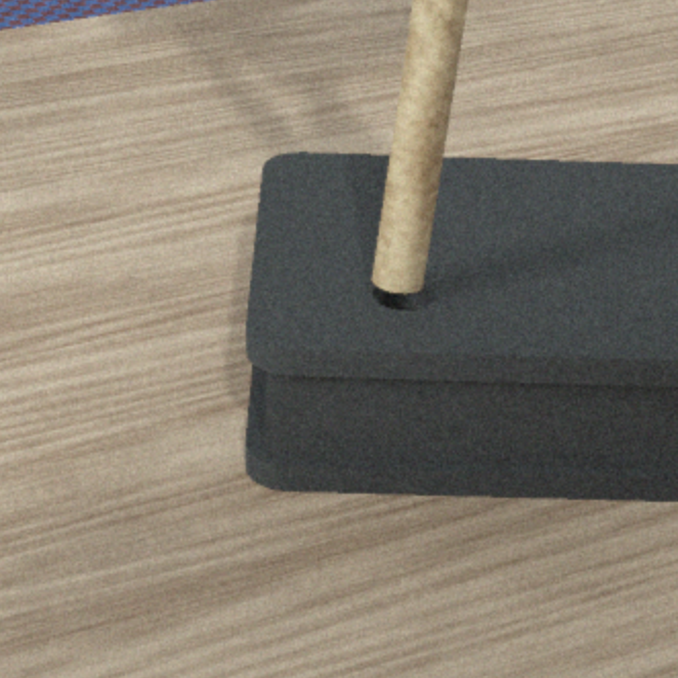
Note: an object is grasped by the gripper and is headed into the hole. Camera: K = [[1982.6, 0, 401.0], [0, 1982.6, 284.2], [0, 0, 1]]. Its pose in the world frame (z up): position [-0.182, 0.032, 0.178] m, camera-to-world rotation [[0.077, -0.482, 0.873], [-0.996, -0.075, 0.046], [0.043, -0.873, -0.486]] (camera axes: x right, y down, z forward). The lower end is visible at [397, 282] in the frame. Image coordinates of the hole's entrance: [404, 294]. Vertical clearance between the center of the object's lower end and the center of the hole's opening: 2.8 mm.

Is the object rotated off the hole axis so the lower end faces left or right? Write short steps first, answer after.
Lower end at [397, 282]
30 mm back along its center line: [424, 106]
If it were straight, that would be at [405, 110]
The difference has a component of 18.4 px right
At about 6.53 px/mm, that's 18.4 / 6.53 = 2.8 mm
Its top leans asin(2.8 / 30) = 5° that way, so its lower end points left
So: Left
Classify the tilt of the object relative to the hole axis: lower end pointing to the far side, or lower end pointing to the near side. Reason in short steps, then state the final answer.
Lower end at [397, 282]
30 mm back along its center line: [424, 106]
If it were straight, that would be at [405, 110]
The difference has a component of 6.0 px to the far side
At about 2.67 px/mm, that's 6.0 / 2.67 = 2.2 mm
Its top leans asin(2.2 / 30) = 4° that way, so its lower end points to the near side
So: Near side
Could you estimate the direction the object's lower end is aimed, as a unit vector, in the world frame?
[-0.08, 0.09, -0.99]
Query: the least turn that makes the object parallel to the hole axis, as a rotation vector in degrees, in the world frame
[-5, -5, 0]
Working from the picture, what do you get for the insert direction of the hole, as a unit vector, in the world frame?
[0.00, 0.00, -1.00]
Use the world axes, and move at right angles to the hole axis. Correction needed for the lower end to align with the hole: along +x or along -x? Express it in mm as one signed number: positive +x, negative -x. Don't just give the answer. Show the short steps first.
Move right ≈ 1.1 mm, along [0.05, -1.00, 0.00]
Move to the far side ≈ 1.0 mm, along [1.00, 0.05, 0.00]
x: 1.1 × 0.05 + 1.0 × 1.0 = 1.1 mm
So: 1.1
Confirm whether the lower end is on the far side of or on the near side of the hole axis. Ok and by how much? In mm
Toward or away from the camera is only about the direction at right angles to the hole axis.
Near side, 1.0 mm
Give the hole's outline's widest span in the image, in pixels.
53 px
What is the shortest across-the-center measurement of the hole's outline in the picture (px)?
26 px
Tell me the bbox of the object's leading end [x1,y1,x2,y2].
[372, 270, 422, 293]
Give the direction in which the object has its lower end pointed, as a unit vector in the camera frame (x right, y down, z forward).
[-0.14, 0.90, 0.42]
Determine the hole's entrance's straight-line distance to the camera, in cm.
31.9 cm
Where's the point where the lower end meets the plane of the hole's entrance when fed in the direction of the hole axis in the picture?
[396, 297]
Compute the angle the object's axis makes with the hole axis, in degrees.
7°
